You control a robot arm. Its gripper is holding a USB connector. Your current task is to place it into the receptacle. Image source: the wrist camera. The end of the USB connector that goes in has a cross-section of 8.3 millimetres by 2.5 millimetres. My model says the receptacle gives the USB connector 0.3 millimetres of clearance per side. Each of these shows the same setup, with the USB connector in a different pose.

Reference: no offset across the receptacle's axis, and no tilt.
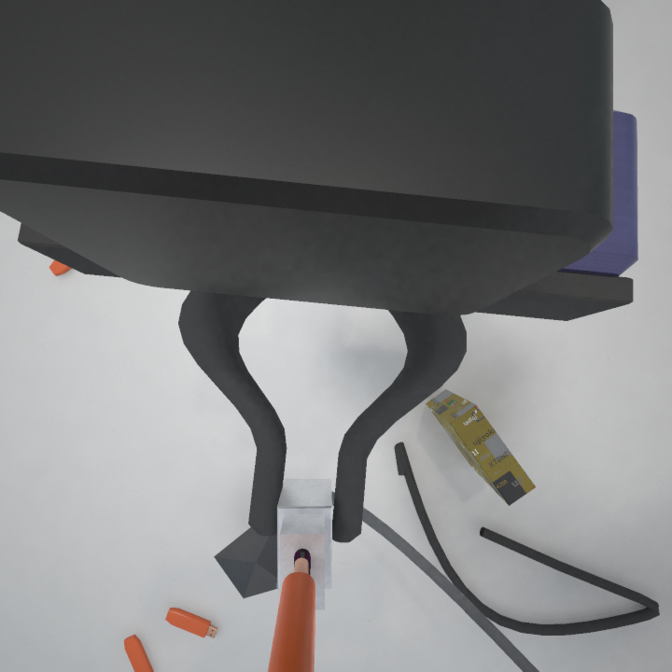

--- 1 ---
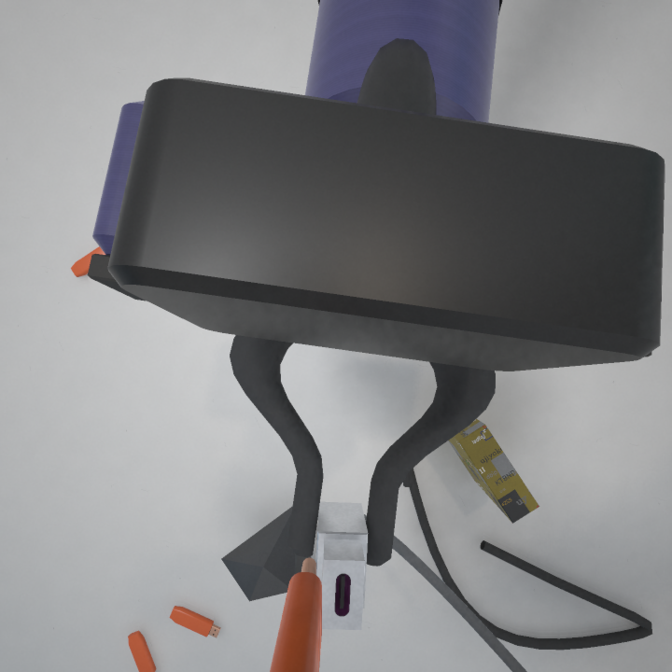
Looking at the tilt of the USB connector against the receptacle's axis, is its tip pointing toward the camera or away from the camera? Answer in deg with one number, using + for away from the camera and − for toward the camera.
0
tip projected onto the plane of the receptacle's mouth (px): (311, 552)

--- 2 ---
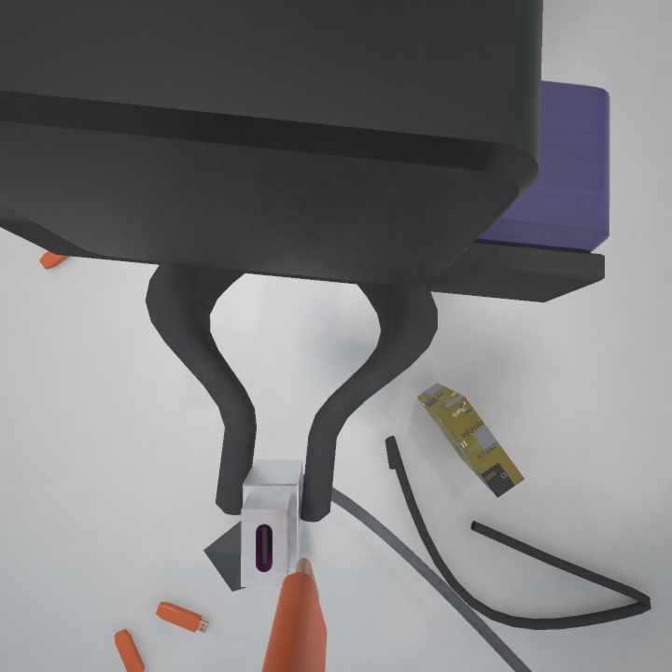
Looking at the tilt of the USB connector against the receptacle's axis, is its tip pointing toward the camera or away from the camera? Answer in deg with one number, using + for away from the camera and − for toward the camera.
-1
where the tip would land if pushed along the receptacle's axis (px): (308, 574)

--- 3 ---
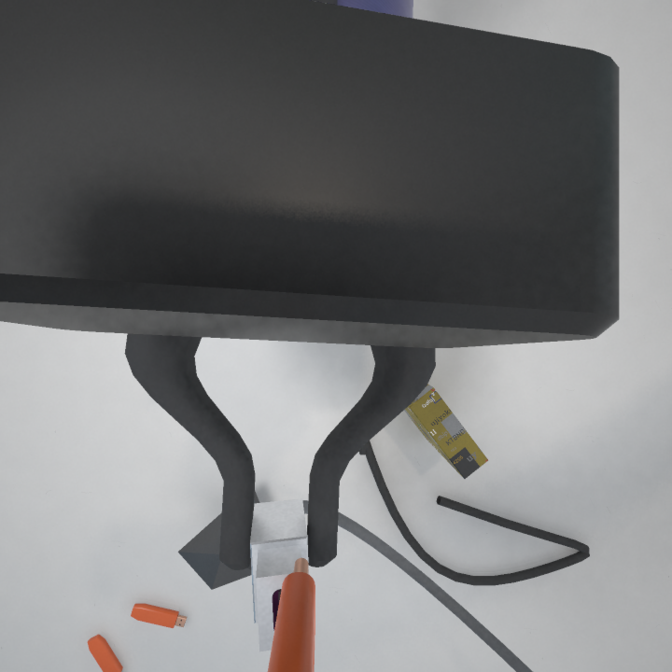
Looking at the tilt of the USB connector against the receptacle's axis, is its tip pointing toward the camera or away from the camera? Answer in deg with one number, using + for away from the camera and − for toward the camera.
+5
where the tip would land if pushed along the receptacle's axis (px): (301, 578)

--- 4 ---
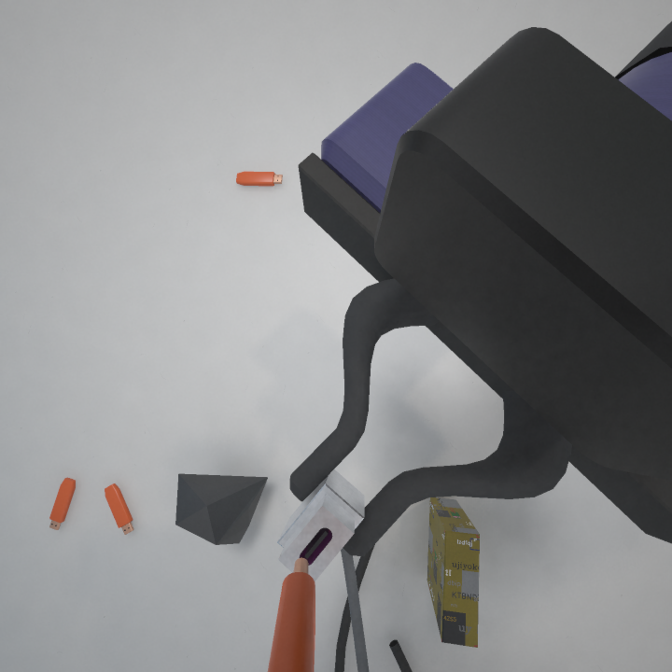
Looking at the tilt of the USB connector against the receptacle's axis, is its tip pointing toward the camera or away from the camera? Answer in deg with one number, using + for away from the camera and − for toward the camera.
-3
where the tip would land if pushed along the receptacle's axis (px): (308, 556)

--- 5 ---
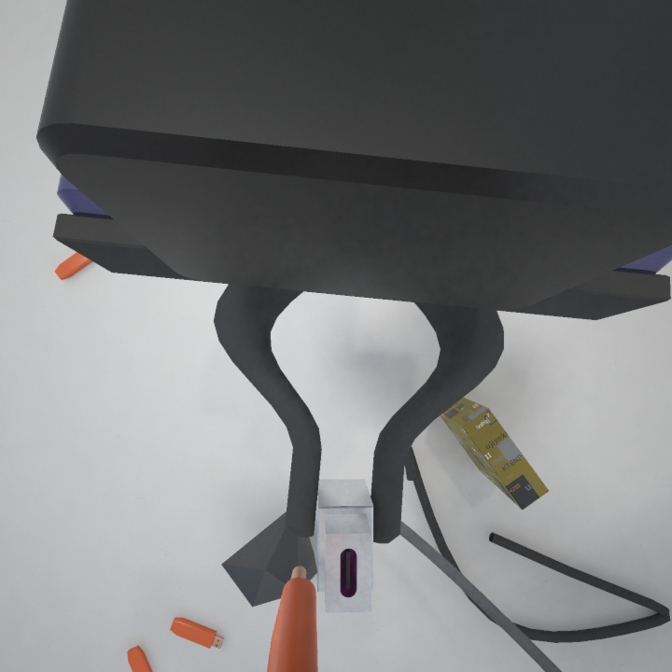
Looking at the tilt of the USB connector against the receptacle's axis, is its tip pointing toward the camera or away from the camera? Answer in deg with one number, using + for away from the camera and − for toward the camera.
+2
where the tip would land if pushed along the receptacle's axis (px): (295, 587)

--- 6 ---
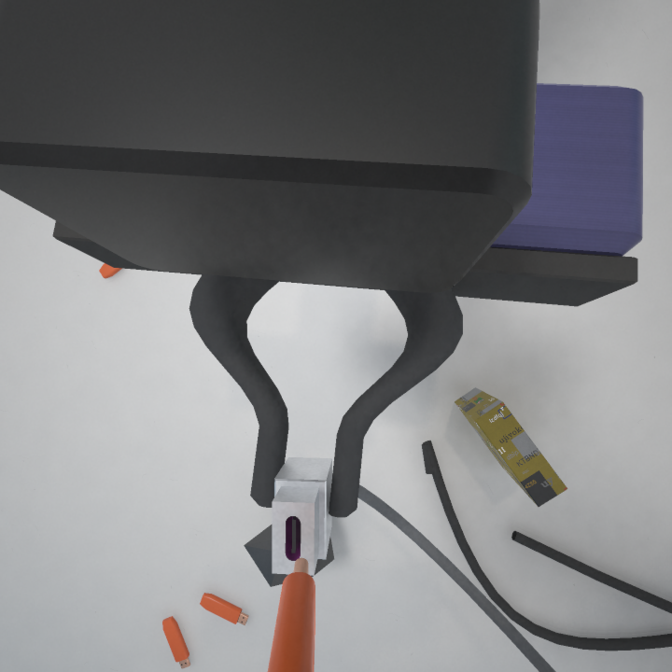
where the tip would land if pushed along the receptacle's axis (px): (306, 560)

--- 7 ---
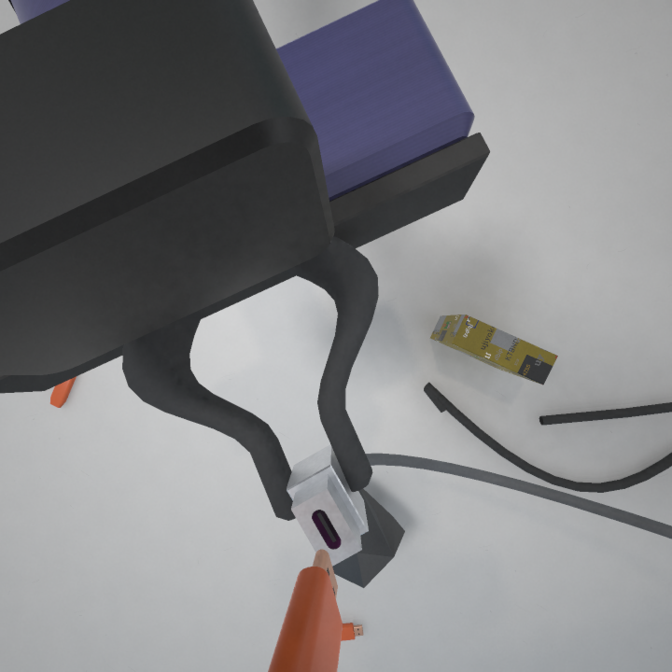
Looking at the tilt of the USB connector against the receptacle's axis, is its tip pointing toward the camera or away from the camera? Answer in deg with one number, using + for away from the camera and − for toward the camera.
-4
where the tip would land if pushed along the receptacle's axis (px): (327, 543)
